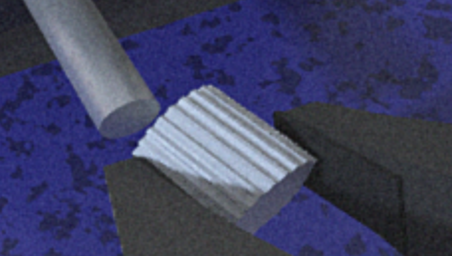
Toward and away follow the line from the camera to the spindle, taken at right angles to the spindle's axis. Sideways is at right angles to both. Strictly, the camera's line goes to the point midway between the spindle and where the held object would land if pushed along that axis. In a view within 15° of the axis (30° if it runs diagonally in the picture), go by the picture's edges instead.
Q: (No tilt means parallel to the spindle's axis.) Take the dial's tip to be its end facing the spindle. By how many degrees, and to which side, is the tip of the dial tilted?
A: 19° to the left

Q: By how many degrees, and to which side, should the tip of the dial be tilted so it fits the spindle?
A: 19° to the right

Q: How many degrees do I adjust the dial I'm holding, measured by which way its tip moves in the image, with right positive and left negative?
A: 19°

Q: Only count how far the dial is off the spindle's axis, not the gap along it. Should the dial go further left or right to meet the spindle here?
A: left

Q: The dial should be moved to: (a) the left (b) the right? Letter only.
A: a

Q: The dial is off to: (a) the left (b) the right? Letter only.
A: b
